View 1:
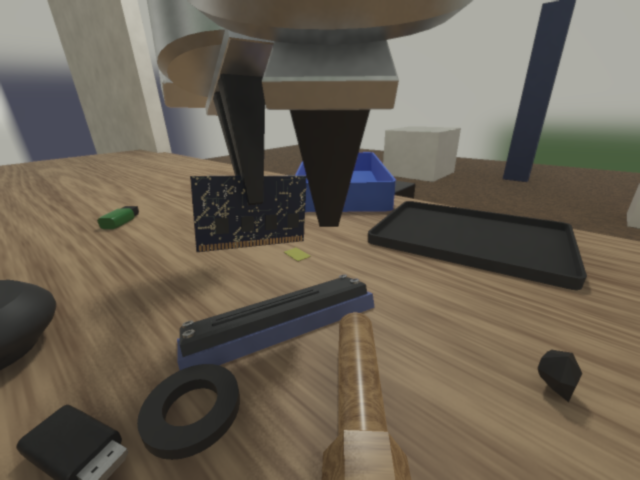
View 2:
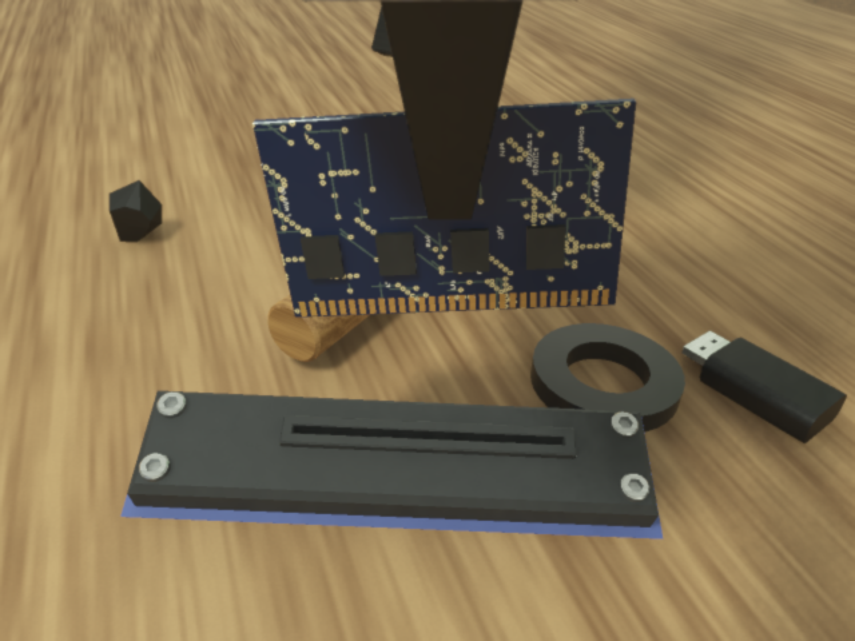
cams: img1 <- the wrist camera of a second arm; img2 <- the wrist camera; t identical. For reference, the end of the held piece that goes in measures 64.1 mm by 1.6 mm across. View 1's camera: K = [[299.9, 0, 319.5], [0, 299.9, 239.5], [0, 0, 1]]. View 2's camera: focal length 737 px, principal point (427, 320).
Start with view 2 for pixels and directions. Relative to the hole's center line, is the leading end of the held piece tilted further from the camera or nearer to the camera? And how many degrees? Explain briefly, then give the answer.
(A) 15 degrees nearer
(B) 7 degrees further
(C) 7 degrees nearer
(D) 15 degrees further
If it were straight, the held piece would be seen about 39° from end-on
It's seen about 54° from end-on
Its tail end leans 54 - 39 = 15° further from the camera, so its leading end points nearer to the camera
Answer: A
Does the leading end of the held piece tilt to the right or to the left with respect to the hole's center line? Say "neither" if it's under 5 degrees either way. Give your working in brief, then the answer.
Leading end at (453, 309)
10 mm back along its center line: (450, 267)
If it were straight, that would be at (456, 276)
The difference has a component of 7.1 px to the left
At about 5.22 px/mm, that's 7.1 / 5.22 = 1.4 mm
Its tail end leans asin(1.4 / 10) = 8° that way, so its leading end points to the right
Answer: Right
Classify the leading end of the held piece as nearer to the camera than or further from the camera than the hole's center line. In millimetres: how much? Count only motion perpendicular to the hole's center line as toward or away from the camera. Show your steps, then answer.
View 2: leading end at (453, 309), hole at (429, 434)
View 1: leading end at (254, 246), hole at (267, 303)
Let g be the gap along the axis, d the offset away from view 2's camera, and s the offset to the right in view 2
s ≈ 2.3 mm
In view 2 it looks 25.2 mm out along the axis: 0.49 g + 0.87 d - 0.01 s = 25.2
In view 1 it looks 35.0 mm out along the axis: 0.95 g - 0.32 d - 0.04 s = 35.0
Solving: g = 39.3 mm, d = 6.9 mm
Answer: Further, 6.9 mm
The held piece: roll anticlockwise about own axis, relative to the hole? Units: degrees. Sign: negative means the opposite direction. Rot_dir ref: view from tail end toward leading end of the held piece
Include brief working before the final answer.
Across its leading end, its midline runs from (301, 315) to (608, 303)
Matched to the hole, that would run from (301, 315) to (608, 303)
So it's rolled about 0°
Answer: 0
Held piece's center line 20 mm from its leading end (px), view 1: (253, 213)
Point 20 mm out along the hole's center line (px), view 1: (261, 274)
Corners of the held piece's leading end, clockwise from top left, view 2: (302, 313), (608, 301), (609, 305), (300, 317)
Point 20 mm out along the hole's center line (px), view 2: (433, 389)
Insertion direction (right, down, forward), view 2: [-0.04, 0.61, 0.79]
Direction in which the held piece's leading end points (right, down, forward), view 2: [0.07, 0.80, 0.60]
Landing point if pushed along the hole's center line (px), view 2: (441, 410)
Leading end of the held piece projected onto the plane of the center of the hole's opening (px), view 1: (266, 308)
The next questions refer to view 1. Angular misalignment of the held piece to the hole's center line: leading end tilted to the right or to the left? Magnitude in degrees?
Left, 10 degrees
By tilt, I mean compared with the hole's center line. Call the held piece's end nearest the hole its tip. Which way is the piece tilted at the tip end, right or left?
Left
